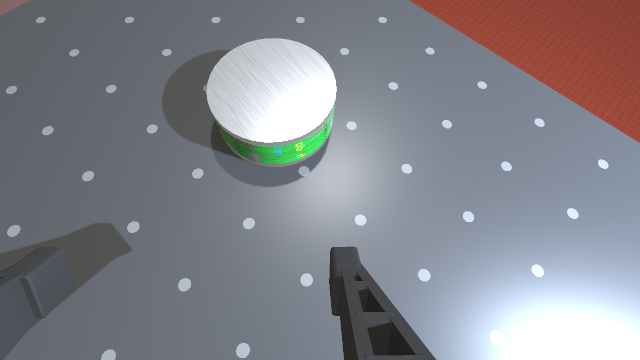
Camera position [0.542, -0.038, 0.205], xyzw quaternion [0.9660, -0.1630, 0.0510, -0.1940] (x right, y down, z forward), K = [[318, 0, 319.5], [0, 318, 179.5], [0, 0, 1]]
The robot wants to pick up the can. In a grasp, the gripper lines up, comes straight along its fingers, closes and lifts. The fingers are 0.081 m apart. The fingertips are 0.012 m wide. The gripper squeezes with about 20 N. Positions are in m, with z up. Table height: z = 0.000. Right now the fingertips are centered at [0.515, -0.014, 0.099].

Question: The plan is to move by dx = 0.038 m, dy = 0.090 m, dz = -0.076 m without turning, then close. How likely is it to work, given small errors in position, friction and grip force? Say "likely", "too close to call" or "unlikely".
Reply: too close to call

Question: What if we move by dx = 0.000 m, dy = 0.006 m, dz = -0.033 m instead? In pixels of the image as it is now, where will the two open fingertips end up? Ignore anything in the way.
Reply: [125, 263] and [319, 262]
